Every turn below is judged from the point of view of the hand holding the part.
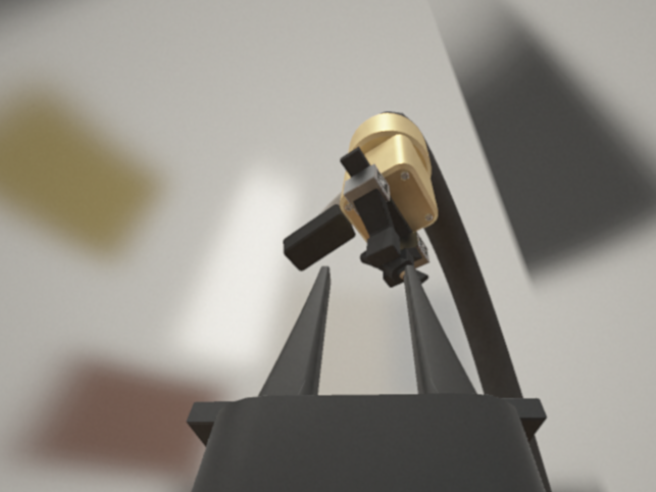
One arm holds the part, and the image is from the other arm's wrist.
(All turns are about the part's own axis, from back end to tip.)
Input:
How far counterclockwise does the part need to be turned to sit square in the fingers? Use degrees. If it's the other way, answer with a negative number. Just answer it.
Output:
-13
